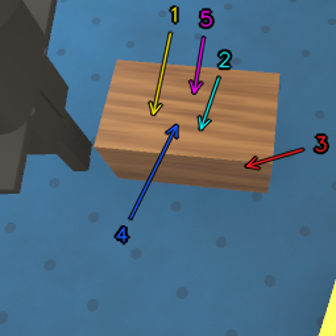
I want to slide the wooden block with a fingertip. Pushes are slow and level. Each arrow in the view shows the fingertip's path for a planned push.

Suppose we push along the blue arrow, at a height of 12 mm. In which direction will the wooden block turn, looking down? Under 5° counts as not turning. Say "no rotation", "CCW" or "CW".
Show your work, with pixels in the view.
The push goes from [130, 218] to [176, 125].
In the view, it goes mostly up.
The center of mass is at [194, 128]. Projected to the push's height, it's at [197, 138].
The push's line passes left of the center of mass.
Pushing up, left of the center of mass, turns it clockwise.
Answer: CW
